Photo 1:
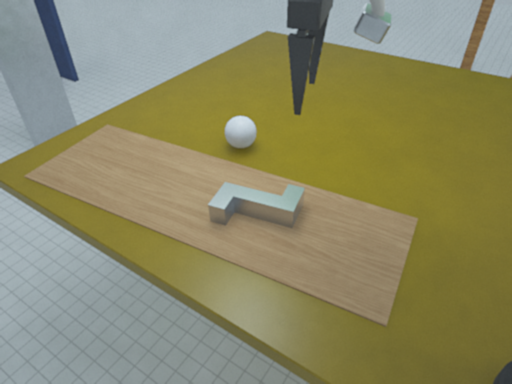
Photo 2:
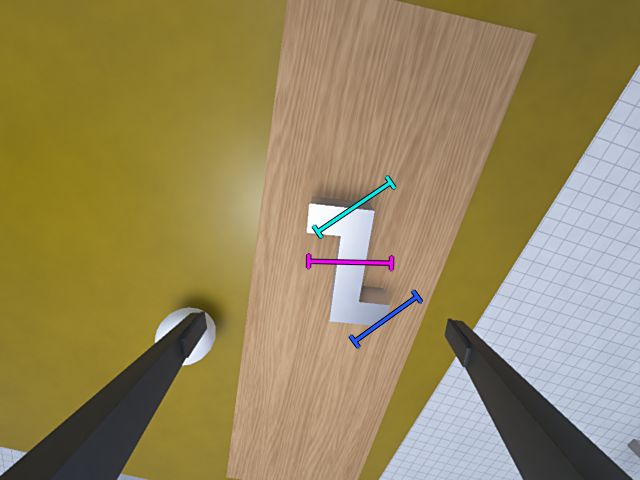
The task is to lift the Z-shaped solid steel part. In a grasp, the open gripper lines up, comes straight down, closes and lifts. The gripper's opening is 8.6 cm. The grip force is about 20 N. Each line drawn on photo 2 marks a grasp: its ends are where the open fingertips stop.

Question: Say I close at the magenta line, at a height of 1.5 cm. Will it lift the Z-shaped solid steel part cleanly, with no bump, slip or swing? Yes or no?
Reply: Yes
